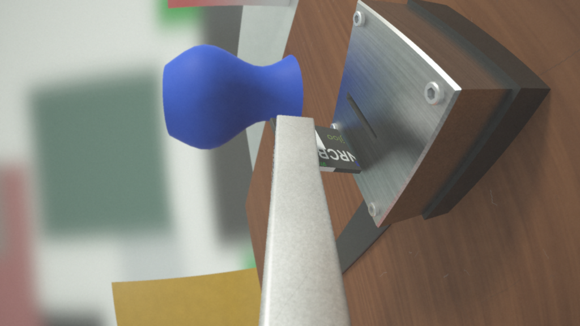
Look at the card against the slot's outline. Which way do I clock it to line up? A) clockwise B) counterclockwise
A

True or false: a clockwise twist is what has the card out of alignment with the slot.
False

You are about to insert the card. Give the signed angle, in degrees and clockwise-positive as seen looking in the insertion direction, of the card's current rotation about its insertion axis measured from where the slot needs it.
-3.4°

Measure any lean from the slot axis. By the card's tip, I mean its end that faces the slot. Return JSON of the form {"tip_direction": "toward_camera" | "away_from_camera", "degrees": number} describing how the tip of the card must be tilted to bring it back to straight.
{"tip_direction": "toward_camera", "degrees": 16.9}

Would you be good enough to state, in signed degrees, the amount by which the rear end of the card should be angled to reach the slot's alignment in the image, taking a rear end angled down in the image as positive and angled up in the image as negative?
+13.9°

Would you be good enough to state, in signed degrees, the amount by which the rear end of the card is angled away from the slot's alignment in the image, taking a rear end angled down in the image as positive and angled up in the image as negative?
-13.9°

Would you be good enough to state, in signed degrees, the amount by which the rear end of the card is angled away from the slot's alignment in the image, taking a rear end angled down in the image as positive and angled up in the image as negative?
-13.9°

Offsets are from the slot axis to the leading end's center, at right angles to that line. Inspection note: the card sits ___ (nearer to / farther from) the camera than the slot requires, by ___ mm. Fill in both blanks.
Farther from, 13.3 mm

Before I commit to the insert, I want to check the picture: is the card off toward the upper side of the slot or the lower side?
It's off toward the lower side in the picture.

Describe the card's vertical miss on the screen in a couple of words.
Too far down

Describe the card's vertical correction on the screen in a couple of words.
Move it up
